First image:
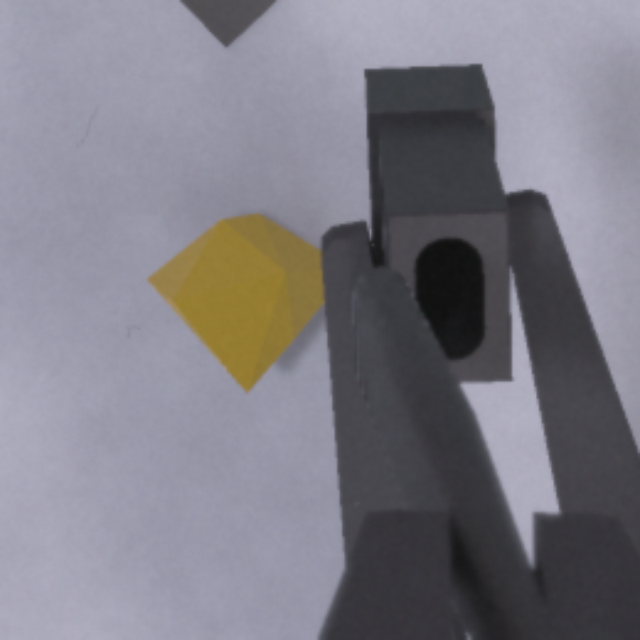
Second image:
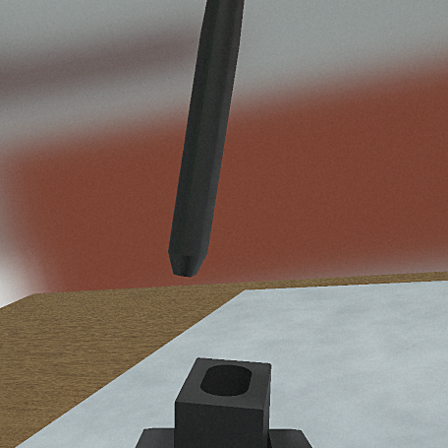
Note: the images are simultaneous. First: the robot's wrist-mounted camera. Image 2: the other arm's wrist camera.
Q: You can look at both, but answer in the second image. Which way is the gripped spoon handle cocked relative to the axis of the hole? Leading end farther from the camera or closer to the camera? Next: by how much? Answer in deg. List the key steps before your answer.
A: If it were straight, the gripped spoon handle would be seen about 78° from end-on
It's seen about 83° from end-on
Its rear end leans 83 - 78 = 5° farther from the camera, so its leading end points closer to the camera
Answer: closer, 5°

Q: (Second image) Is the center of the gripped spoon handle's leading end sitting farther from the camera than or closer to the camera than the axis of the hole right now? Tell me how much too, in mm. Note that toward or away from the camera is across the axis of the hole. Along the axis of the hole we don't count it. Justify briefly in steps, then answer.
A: The second image: leading end at (185, 273), hole at (226, 379)
The first image: leading end at (376, 317), hole at (450, 299)
Let g be the gap along the axis, d the offset away from the second image's camera, and s the offset to the right in the second image
s ≈ -7.9 mm
In the second image it looks 18.5 mm out along the axis: 0.94 g + 0.35 d + 0.01 s = 18.5
In the first image it looks 0.7 mm out along the axis: 0.39 g - 0.92 d - 0.02 s = 0.7
Solving: g = 17.3 mm, d = 6.7 mm
Answer: farther, 6.7 mm

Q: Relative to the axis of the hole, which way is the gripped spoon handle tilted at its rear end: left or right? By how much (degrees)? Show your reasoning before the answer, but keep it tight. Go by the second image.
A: Leading end at (185, 273)
30 mm back along its center line: (210, 109)
If it were straight, that would be at (188, 106)
The difference has a component of 21.5 px right
At about 5.63 px/mm, that's 21.5 / 5.63 = 3.8 mm
Its rear end leans asin(3.8 / 30) = 7° that way, so its leading end points left
Answer: right, 7°

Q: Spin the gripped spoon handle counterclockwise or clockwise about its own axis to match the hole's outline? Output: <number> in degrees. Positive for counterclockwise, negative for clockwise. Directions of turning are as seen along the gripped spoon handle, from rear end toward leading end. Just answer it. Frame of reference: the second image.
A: 2
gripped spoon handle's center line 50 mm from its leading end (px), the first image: (459, 506)
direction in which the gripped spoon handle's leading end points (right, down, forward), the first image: [-0.10, -0.15, 0.98]
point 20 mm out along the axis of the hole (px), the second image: (230, 267)
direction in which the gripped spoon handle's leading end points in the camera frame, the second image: [-0.15, 0.99, 0.08]
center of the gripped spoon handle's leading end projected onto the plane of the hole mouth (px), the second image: (183, 365)
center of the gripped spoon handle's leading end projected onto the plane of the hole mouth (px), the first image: (373, 257)

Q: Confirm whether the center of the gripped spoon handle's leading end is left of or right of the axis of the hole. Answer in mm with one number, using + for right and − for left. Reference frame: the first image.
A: -8.4

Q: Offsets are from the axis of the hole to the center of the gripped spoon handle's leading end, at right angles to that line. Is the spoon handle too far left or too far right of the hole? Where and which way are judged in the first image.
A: left
